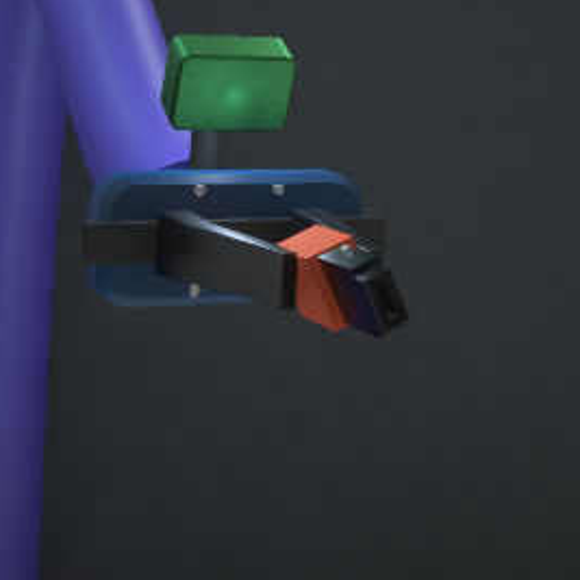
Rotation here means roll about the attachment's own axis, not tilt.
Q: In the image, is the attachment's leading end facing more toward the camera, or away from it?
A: Toward
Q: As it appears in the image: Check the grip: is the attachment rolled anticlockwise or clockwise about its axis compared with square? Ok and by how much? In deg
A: Anticlockwise, 25°
